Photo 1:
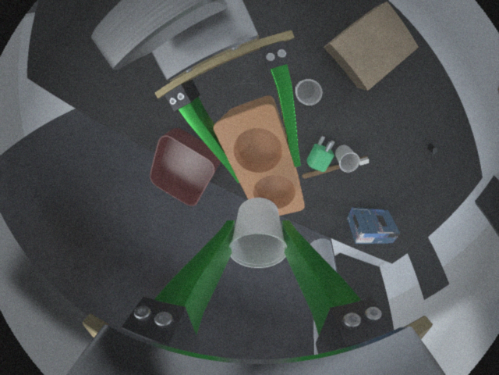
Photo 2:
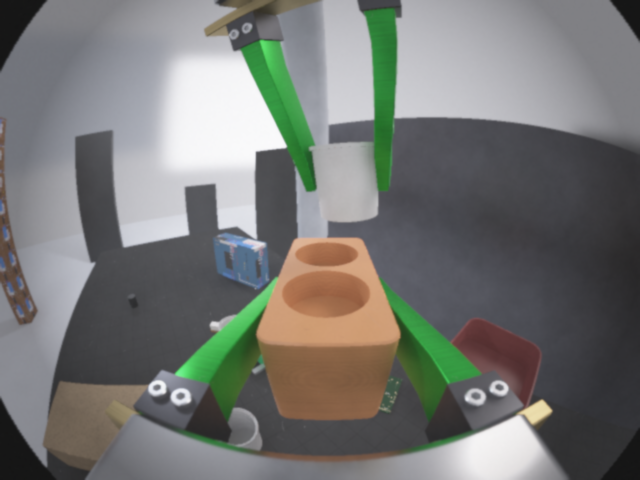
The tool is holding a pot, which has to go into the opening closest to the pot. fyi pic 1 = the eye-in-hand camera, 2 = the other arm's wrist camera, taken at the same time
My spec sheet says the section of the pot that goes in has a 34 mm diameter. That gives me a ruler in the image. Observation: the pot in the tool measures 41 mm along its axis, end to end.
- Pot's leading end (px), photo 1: (258, 213)
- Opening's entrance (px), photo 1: (274, 193)
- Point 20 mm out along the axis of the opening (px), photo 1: (274, 207)
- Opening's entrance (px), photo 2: (326, 252)
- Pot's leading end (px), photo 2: (349, 213)
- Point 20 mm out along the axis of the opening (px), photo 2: (326, 222)
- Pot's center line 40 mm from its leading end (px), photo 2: (344, 146)
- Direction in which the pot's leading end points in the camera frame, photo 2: [0.08, 0.94, 0.34]
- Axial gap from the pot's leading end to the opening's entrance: 26.5 mm
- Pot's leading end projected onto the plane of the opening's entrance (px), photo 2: (348, 254)
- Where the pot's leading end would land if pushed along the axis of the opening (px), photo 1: (260, 194)

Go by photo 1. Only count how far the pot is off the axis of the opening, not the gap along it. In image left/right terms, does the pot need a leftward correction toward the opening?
No

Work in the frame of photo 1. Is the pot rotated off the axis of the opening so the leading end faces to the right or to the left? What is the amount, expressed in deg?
Left, 4°

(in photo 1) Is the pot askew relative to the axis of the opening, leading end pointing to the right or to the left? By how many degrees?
Left, 4°

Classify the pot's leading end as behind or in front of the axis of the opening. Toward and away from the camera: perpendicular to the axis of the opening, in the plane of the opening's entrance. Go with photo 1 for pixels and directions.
Behind

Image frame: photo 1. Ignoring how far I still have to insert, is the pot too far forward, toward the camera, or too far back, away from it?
It's too far back.

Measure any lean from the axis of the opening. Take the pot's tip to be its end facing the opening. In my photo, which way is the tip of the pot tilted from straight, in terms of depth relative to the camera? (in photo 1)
Away from the camera

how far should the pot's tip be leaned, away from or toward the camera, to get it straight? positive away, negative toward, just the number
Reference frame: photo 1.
-3°
